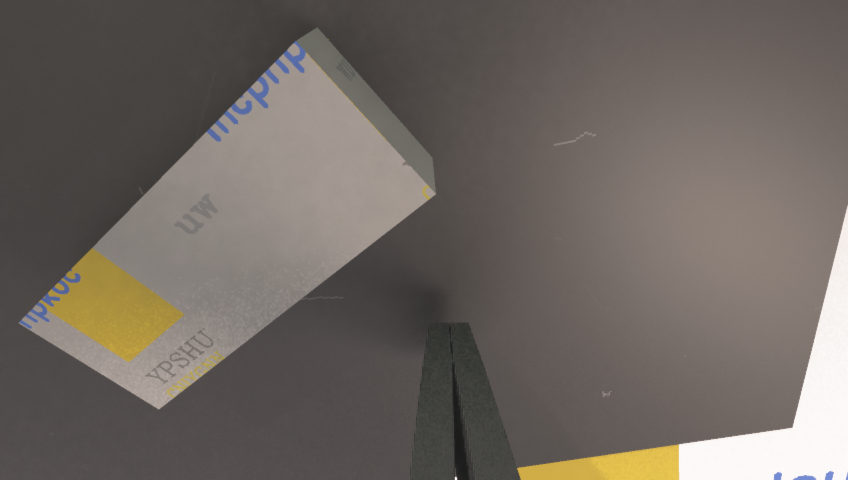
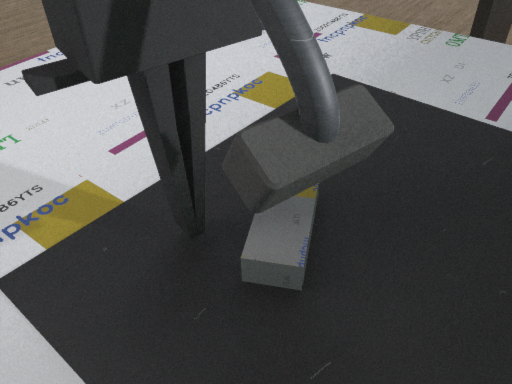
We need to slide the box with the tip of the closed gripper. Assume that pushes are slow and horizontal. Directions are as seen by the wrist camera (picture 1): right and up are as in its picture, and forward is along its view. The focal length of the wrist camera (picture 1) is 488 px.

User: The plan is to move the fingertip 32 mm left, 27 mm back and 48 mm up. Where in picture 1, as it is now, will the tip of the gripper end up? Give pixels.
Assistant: (305, 162)

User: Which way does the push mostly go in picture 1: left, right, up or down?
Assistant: up

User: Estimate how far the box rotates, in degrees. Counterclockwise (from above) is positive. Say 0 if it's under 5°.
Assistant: 31

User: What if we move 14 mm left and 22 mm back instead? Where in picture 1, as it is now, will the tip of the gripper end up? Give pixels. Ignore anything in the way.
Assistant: (391, 377)

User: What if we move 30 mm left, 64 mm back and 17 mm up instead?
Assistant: (256, 340)

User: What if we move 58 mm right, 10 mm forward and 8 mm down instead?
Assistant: (644, 373)
